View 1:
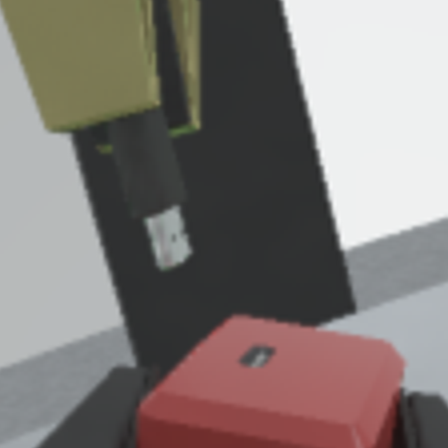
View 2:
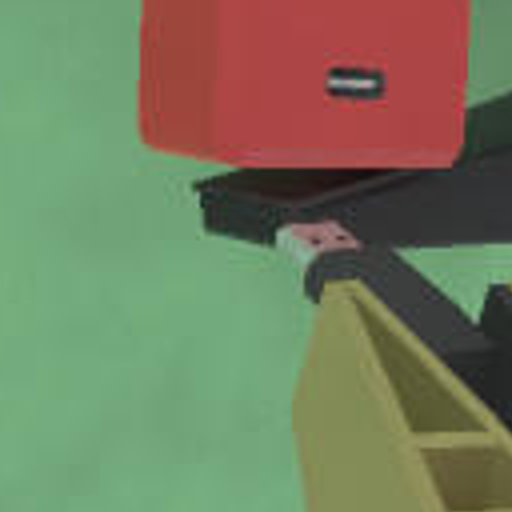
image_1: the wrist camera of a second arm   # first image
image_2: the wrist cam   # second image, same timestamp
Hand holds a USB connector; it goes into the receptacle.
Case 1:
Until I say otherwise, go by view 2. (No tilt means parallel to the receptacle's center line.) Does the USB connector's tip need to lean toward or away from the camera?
It needs to lean away from the camera.

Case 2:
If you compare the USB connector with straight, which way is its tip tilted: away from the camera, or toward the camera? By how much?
Toward the camera, 3.6 degrees

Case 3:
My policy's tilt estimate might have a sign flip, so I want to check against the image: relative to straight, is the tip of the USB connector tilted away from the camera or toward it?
The tip is tilted toward the camera.

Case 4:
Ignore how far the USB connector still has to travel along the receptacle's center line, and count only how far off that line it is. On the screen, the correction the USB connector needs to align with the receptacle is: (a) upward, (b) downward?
(a) upward

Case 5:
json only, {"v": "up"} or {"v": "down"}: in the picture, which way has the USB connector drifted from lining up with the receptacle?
{"v": "down"}

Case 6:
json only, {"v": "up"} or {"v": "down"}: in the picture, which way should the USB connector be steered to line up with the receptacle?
{"v": "up"}

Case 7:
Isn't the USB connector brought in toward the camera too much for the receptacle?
Yes

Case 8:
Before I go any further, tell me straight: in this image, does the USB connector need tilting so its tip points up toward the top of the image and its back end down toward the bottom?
No

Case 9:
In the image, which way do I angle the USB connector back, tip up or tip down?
Tip down
